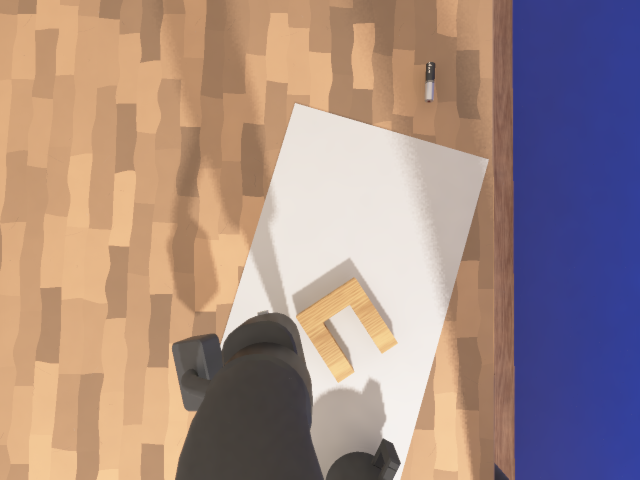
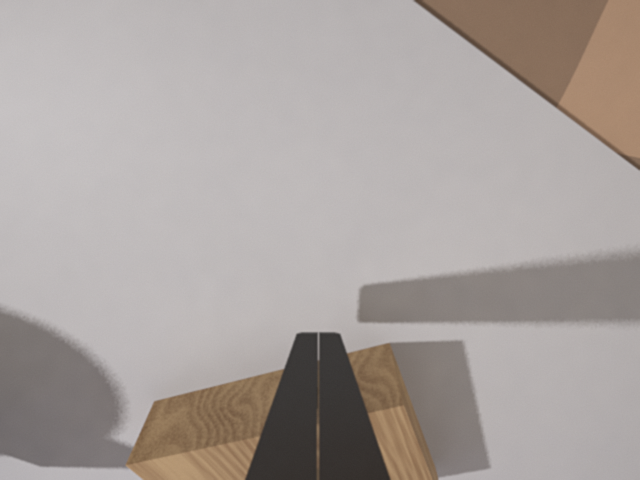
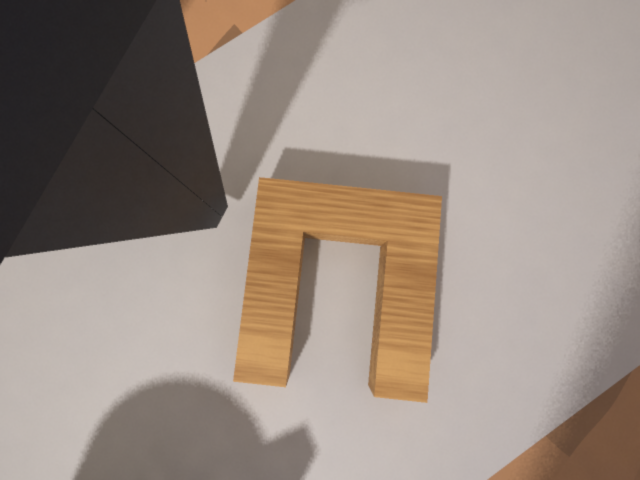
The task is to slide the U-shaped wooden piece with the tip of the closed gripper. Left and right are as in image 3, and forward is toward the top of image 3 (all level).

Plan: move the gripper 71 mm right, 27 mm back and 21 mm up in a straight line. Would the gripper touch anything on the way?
Yes
